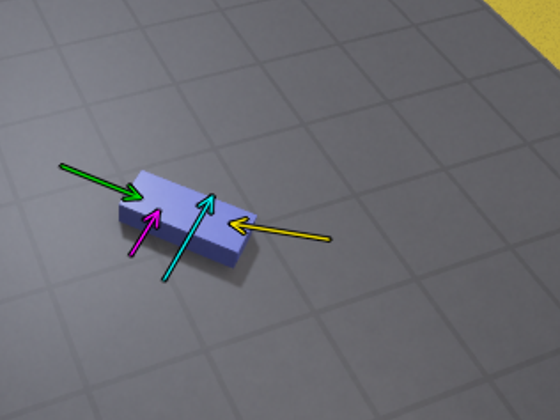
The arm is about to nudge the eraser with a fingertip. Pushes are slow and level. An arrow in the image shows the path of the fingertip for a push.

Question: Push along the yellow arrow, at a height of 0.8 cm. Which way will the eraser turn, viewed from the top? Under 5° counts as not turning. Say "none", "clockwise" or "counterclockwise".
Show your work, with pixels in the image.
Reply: The push goes from (329, 239) to (231, 223).
In the image, it goes mostly left.
The center of mass is at (186, 218).
The push's line passes through the center of mass.
Pushing left, through the center of mass, slides it with almost no turn.
Answer: none
